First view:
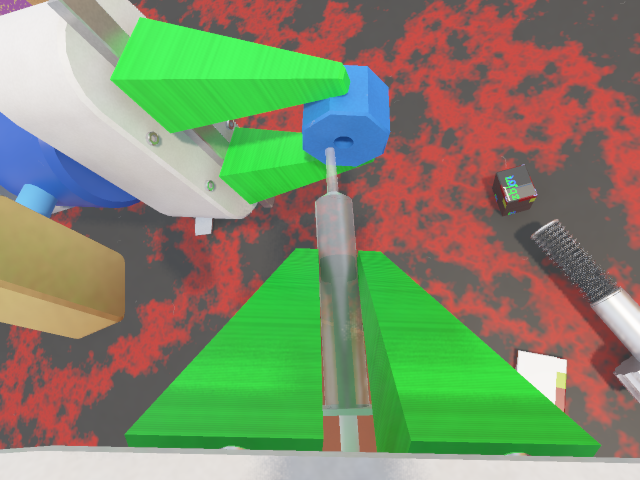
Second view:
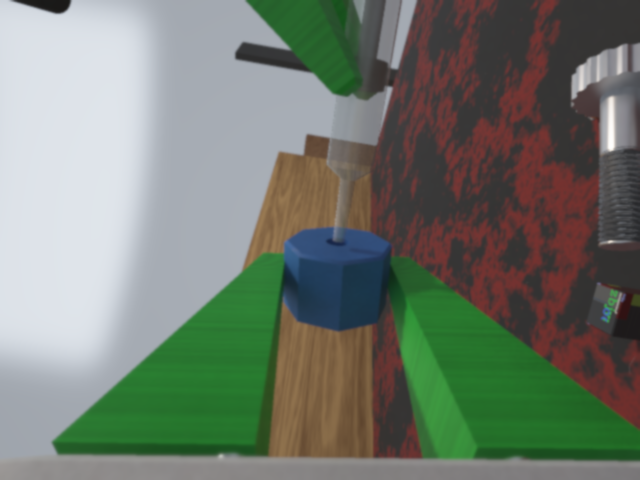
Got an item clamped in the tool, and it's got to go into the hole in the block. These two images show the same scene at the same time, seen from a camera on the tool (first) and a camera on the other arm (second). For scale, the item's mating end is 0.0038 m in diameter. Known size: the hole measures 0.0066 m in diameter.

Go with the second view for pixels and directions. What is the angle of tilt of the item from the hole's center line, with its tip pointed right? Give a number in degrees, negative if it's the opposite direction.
-5
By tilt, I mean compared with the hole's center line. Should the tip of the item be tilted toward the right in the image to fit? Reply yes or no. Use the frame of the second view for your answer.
yes
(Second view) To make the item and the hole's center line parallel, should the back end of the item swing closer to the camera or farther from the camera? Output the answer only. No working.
Closer
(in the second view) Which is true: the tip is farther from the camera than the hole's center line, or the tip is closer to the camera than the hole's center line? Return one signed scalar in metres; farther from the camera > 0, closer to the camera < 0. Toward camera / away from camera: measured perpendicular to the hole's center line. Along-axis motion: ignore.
-0.005
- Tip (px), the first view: x=330, y=149
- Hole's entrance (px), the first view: x=343, y=142
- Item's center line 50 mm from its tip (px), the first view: x=340, y=297
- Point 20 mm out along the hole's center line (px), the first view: x=342, y=195
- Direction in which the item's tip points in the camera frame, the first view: [-0.05, -0.94, 0.33]
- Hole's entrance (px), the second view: x=337, y=241
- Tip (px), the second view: x=338, y=240
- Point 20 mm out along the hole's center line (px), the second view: x=342, y=170
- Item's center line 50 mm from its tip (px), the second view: x=370, y=35
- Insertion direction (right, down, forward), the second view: [-0.04, 0.94, 0.33]
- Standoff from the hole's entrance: 0.002 m
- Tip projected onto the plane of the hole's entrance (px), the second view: x=338, y=247
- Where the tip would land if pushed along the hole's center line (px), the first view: x=330, y=144
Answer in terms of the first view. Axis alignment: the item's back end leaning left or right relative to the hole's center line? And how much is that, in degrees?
Right, 5°
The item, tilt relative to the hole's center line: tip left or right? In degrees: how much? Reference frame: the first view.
Left, 5°
